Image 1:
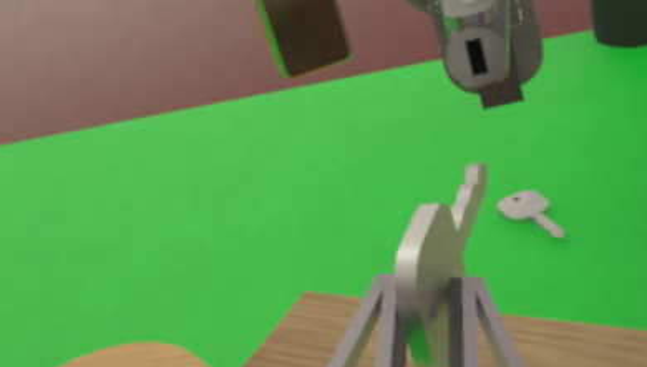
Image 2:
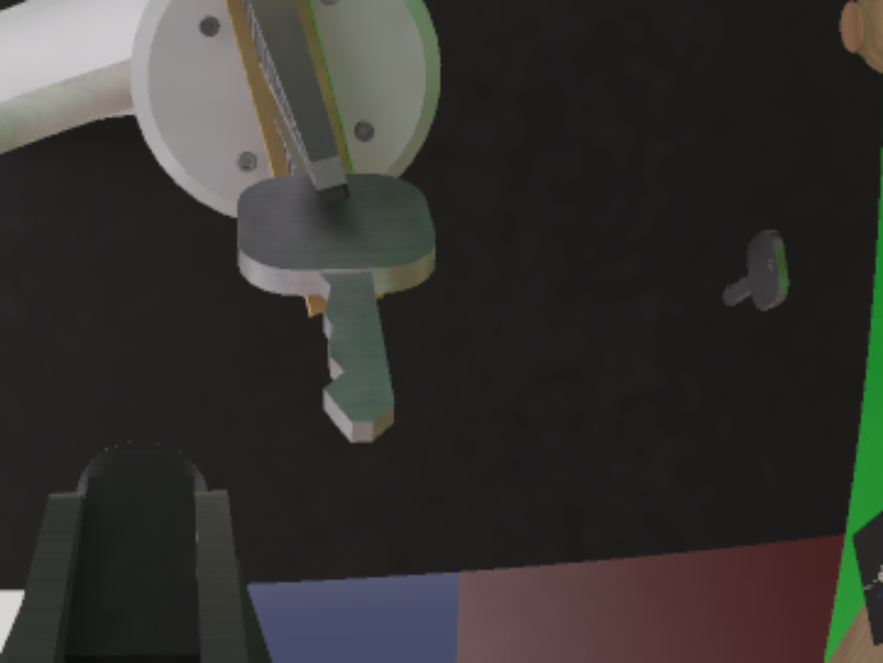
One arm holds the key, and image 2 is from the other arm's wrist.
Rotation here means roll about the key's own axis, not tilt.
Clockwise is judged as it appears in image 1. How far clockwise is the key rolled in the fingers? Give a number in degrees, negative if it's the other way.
-14

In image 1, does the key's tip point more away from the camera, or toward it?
Away

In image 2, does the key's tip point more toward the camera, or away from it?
Toward
